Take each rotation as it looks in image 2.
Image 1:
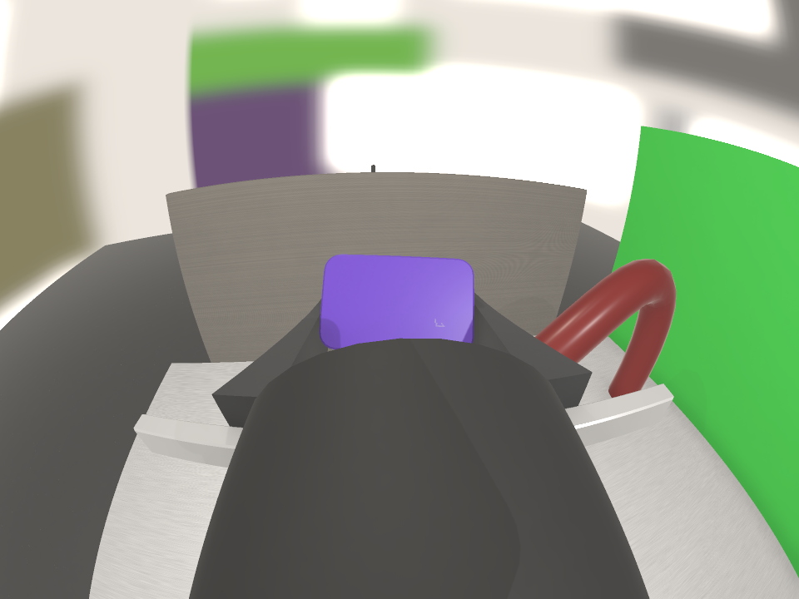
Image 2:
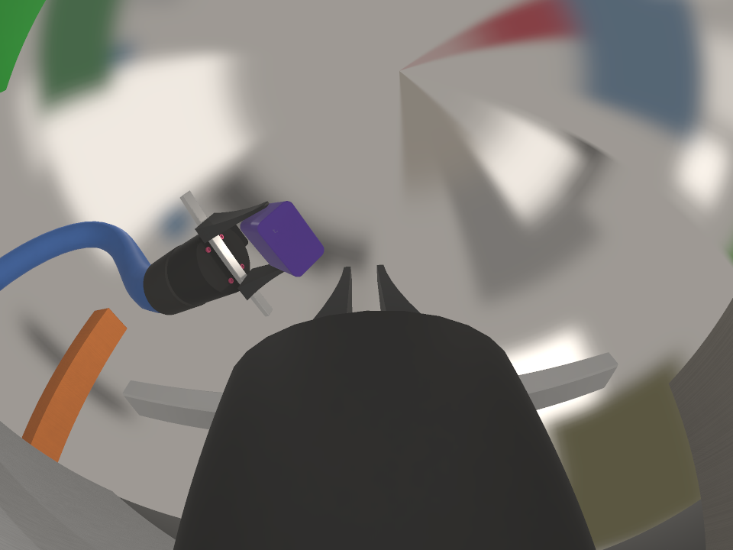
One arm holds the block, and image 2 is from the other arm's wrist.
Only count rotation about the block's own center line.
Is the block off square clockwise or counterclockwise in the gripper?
Counterclockwise
